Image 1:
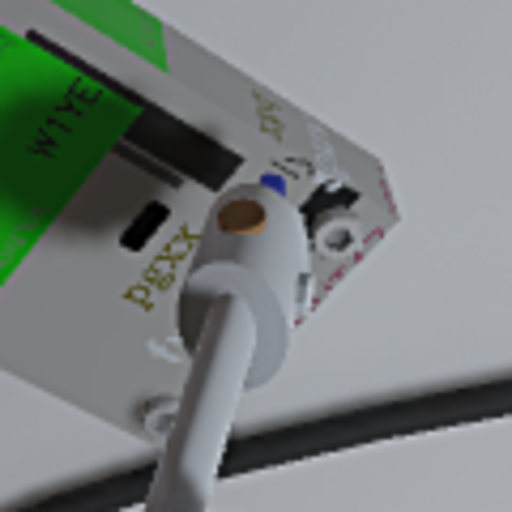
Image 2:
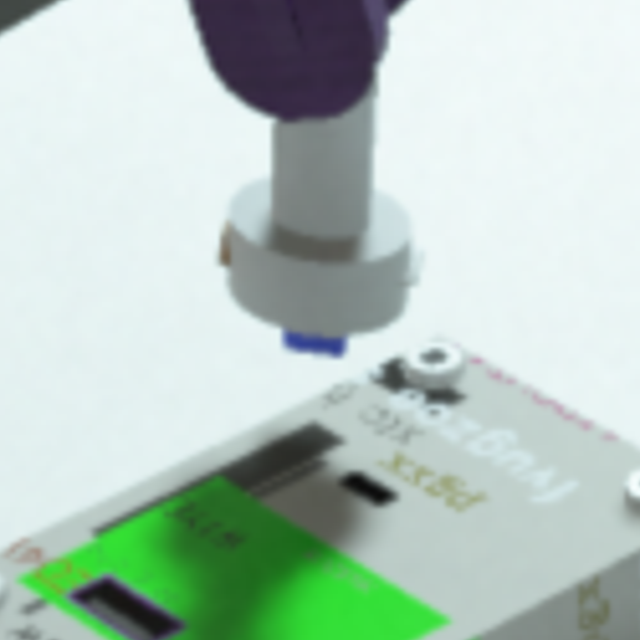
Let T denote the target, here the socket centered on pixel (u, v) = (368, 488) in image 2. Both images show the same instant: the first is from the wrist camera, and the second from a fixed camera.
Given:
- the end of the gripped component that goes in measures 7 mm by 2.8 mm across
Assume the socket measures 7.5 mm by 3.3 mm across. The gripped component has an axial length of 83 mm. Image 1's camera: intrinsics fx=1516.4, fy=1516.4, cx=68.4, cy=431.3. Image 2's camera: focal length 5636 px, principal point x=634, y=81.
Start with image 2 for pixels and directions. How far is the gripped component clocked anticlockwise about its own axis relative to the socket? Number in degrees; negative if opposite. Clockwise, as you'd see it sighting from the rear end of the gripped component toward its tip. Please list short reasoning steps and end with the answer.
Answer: Across its tip, its midline runs from x=282, y=339 to x=348, y=349
Matched to the socket, that would run from x=293, y=324 to x=336, y=365
So it's rolled about 40° anticlockwise
Final answer: 40
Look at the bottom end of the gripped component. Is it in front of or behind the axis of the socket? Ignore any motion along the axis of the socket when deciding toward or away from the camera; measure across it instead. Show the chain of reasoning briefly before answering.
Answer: Image 2: tip at x=315, y=344, socket at x=368, y=488
Image 1: tip at x=273, y=196, socket at x=144, y=226
Let g be the gap along the axis, d the offset away from image 2's camera, and s the offset to the right in image 2
s ≈ -4.6 mm
In image 2 it looks 15.3 mm out along the axis: 0.84 g + 0.54 d = 15.3
In image 1 it looks 14.7 mm across the axis (right is positive): 0.98 d + 0.18 s = 14.7
Solving: g = 8.0 mm, d = 15.8 mm
Final answer: Behind
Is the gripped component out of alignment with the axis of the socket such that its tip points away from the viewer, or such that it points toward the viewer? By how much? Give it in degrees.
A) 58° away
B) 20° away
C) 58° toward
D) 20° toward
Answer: B
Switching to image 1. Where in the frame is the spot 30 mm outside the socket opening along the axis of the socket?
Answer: x=162, y=387
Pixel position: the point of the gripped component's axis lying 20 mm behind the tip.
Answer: x=233, y=323
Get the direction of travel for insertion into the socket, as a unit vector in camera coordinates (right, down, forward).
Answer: [-0.02, -0.66, 0.75]
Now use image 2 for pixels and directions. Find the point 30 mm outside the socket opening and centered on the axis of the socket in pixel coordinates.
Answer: x=353, y=237
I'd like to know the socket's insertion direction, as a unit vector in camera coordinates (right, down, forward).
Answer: [0.03, 0.87, 0.48]
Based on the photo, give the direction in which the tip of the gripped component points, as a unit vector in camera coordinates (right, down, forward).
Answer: [-0.07, 0.66, 0.75]
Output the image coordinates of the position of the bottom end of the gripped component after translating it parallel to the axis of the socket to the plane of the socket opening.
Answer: x=319, y=409
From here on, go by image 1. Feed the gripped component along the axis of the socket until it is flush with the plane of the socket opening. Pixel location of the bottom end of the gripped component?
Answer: x=264, y=158
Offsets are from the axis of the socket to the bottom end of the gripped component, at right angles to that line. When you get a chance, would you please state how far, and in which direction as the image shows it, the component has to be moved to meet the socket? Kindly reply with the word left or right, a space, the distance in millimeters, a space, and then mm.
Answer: left 15.2 mm
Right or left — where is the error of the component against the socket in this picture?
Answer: Right
